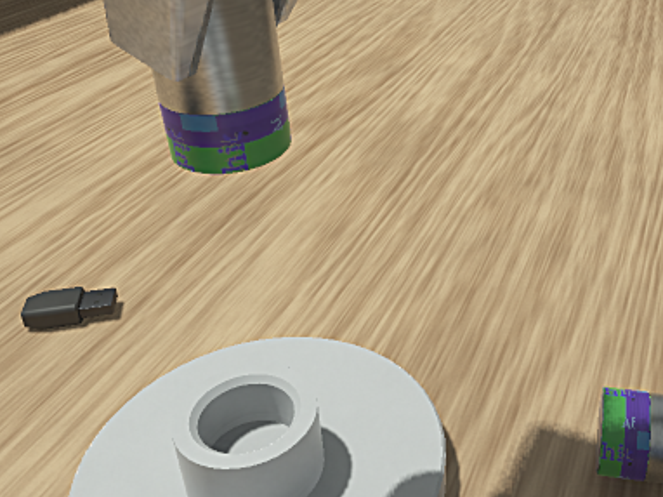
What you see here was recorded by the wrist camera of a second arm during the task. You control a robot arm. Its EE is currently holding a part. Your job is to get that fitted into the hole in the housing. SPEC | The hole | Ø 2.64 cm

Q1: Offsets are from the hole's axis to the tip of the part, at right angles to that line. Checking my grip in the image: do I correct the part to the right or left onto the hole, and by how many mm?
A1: Left, 8 mm
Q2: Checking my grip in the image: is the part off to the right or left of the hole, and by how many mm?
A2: Right, 8 mm
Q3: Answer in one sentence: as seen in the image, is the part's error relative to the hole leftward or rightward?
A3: Its error is rightward.
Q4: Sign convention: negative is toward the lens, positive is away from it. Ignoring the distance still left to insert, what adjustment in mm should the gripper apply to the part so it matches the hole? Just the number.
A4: 6
